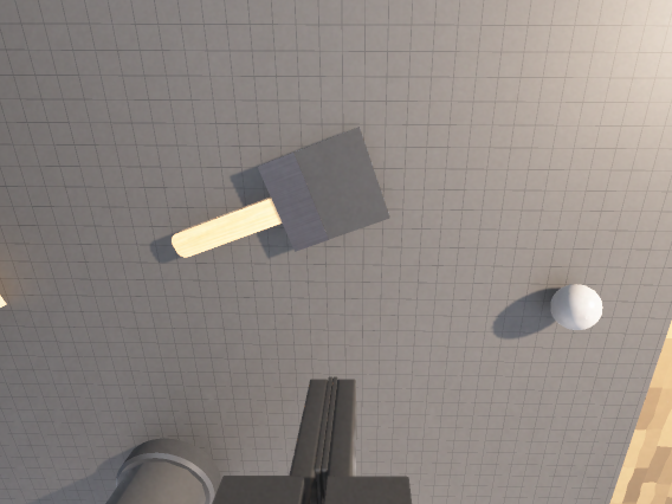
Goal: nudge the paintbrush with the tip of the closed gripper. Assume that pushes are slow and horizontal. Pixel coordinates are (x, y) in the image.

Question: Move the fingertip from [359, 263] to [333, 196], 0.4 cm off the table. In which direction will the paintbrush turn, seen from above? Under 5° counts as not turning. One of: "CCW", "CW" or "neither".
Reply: CCW
